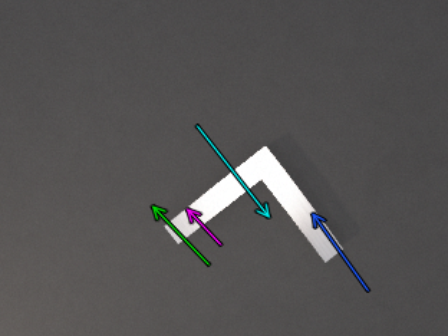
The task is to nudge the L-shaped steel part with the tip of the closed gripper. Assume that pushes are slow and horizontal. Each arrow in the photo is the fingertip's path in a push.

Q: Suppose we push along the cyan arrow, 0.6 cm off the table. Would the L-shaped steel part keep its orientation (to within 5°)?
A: Yes
